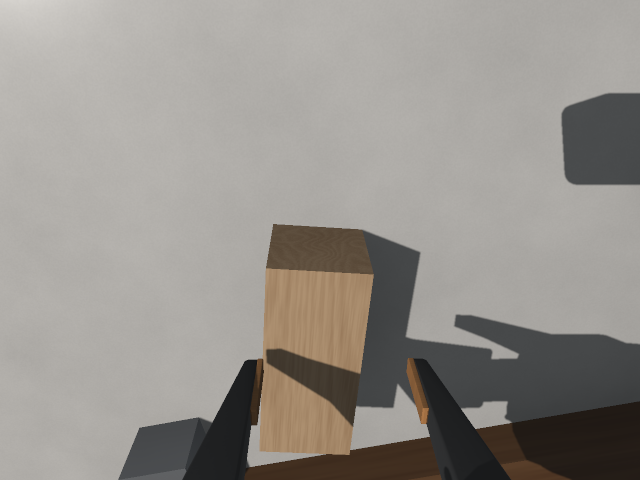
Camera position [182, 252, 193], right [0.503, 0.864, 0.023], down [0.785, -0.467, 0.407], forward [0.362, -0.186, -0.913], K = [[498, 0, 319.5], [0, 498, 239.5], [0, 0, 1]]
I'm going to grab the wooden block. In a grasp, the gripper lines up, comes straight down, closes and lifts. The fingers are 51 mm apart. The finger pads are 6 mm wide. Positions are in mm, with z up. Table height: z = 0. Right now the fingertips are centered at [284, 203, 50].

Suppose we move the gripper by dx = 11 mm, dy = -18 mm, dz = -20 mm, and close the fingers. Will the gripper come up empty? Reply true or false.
false

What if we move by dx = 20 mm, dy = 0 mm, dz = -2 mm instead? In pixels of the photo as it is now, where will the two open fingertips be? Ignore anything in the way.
[293, 398] and [429, 397]

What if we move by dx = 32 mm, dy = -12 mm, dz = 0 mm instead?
[283, 436] and [416, 434]
